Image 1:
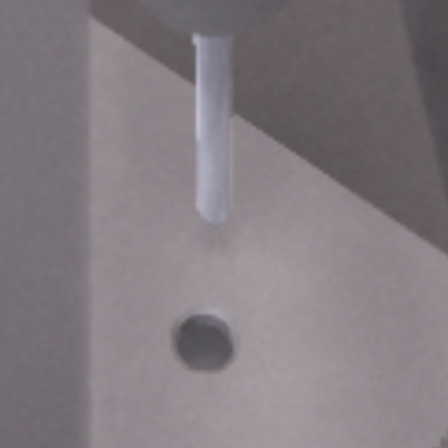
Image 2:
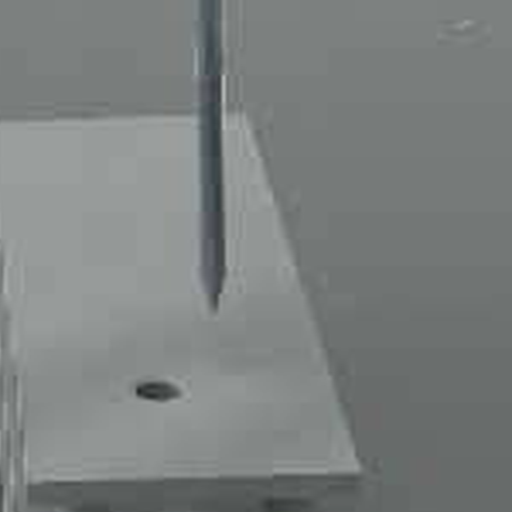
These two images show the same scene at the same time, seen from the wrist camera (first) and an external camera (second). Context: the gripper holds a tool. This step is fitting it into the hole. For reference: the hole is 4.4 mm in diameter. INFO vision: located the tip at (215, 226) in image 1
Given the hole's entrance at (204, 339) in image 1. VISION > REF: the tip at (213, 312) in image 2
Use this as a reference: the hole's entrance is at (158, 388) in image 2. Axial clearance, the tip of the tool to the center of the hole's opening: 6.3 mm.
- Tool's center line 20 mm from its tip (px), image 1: (214, 107)
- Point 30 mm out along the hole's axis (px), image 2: (166, 91)
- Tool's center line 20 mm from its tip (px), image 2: (211, 114)
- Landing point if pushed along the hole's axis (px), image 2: (211, 371)
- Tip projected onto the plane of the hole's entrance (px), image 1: (212, 261)
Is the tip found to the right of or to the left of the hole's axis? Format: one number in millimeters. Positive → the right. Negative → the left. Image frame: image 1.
0
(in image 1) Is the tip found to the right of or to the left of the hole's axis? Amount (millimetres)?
0 mm
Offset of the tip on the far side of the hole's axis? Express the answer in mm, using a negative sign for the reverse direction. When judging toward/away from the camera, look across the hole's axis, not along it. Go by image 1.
6
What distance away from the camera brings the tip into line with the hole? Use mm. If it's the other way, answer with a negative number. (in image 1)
-6
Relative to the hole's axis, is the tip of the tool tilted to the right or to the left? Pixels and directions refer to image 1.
Right
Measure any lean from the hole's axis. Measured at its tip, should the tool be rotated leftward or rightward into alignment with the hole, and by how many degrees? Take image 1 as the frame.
Leftward, 2°
